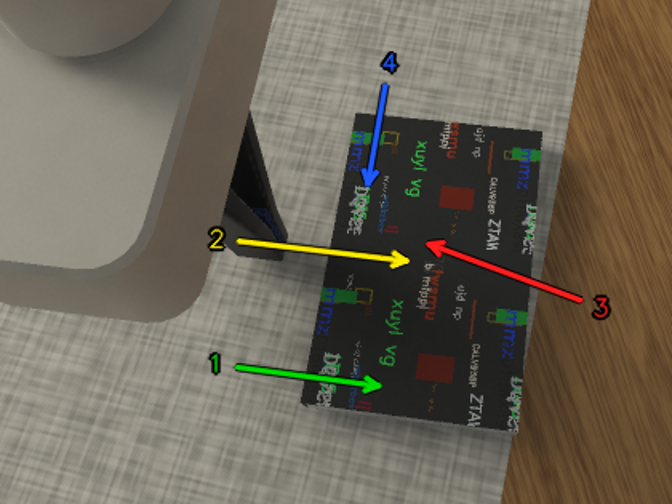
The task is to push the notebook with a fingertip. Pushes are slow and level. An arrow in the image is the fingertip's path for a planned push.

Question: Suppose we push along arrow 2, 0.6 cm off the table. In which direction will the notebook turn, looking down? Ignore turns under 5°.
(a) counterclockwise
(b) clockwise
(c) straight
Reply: c
